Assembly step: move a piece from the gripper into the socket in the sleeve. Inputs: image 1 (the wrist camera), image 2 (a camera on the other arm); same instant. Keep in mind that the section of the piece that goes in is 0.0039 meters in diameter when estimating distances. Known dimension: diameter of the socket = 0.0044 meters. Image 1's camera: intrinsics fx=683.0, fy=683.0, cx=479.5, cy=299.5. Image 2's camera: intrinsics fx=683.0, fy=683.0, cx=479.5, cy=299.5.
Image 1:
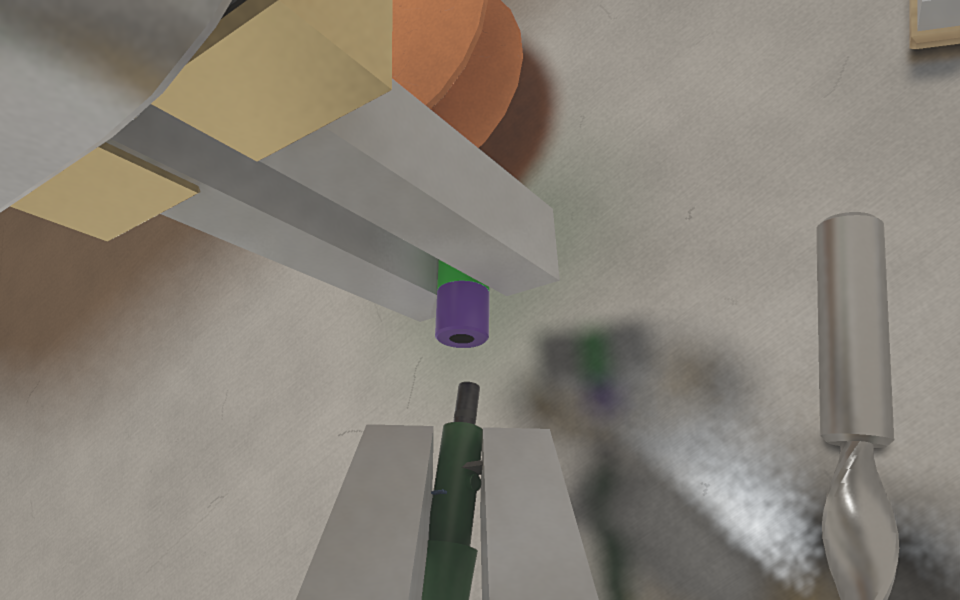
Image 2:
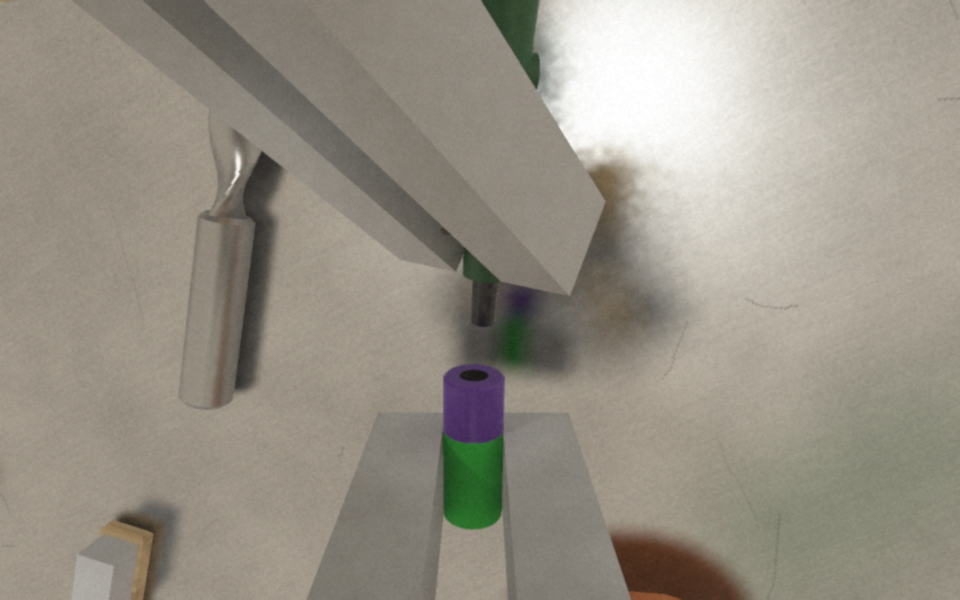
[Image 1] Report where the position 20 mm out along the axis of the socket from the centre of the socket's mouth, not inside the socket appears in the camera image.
[458, 453]

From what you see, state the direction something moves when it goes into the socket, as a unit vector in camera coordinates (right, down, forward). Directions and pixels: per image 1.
[0.02, -0.90, 0.44]

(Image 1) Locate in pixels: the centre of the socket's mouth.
[461, 338]

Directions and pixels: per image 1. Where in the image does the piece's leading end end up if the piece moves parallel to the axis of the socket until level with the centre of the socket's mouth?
[470, 348]

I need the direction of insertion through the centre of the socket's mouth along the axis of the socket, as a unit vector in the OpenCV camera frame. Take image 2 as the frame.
[-0.01, 0.95, 0.31]

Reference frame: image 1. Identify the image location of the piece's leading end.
[469, 385]

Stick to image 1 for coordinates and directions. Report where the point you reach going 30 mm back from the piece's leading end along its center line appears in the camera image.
[444, 567]

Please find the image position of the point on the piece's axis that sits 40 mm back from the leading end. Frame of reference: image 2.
[501, 44]

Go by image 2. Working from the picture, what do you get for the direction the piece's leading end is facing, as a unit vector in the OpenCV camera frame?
[-0.06, 0.91, 0.41]

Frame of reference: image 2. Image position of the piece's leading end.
[482, 321]

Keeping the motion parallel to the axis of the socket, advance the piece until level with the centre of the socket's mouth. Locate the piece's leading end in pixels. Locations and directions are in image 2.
[482, 364]

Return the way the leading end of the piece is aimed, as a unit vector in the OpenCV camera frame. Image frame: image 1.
[0.12, -0.86, 0.49]

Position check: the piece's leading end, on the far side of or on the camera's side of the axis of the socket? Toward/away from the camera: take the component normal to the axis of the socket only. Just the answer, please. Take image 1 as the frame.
Far side

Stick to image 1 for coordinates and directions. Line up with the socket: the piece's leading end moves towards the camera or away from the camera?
Towards

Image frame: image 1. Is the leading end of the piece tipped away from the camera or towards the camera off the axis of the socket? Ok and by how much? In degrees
Away, 3.3 degrees

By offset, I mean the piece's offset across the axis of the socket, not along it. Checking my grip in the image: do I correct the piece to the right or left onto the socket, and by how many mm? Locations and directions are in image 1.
Left, 1.6 mm

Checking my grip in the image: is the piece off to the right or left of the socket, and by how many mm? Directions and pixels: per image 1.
Right, 1.6 mm

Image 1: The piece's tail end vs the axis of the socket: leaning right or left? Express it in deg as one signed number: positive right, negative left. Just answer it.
-5.8

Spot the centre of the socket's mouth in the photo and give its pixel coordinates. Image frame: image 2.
[473, 375]

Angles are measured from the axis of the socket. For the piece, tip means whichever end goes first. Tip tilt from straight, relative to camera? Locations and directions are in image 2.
6.0° away from the camera.

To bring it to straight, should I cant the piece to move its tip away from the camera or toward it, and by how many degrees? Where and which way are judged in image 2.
Tip toward the camera, 6.0°

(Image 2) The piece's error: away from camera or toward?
Away from the camera.

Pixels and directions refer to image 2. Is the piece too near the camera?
No
